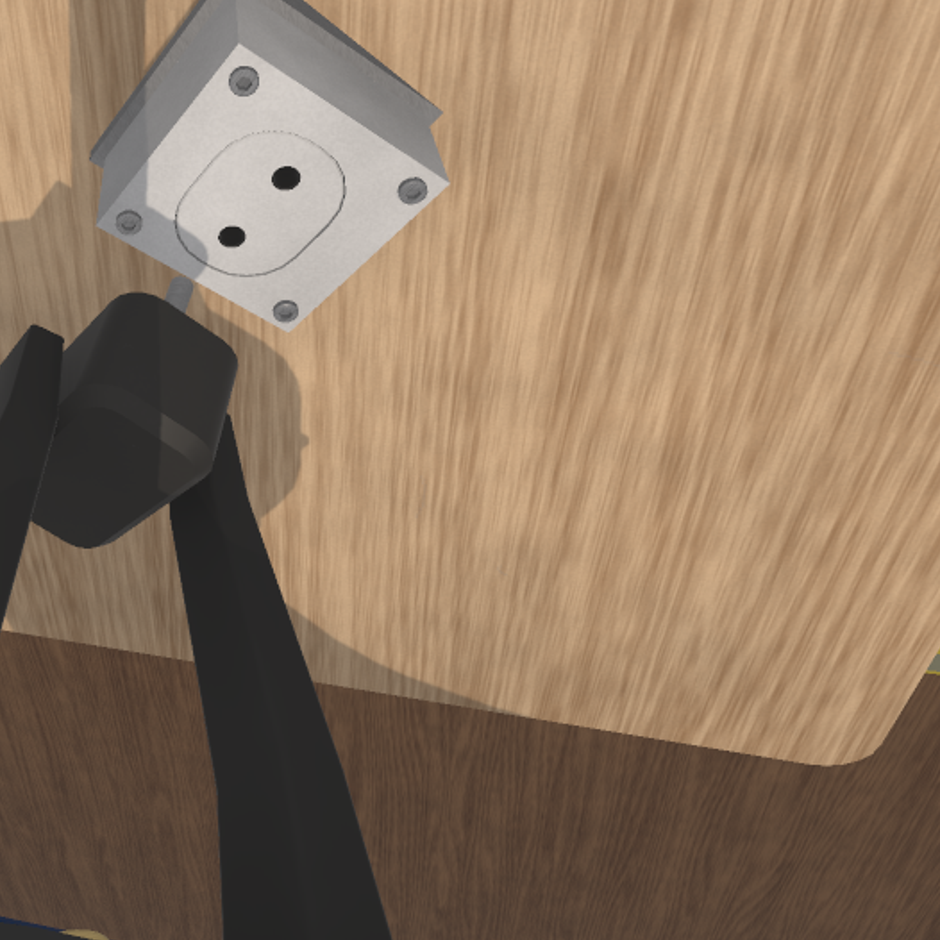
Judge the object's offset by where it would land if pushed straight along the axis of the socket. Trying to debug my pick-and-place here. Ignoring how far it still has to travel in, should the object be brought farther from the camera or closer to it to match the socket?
Farther

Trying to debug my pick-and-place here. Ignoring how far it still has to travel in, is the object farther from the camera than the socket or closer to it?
Closer

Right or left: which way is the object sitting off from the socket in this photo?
left

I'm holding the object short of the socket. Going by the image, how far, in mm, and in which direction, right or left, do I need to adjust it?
21.5 mm, right

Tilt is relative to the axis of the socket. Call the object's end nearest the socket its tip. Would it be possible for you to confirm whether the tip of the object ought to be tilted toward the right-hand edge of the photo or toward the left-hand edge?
It ought to be tilted toward the left-hand edge.
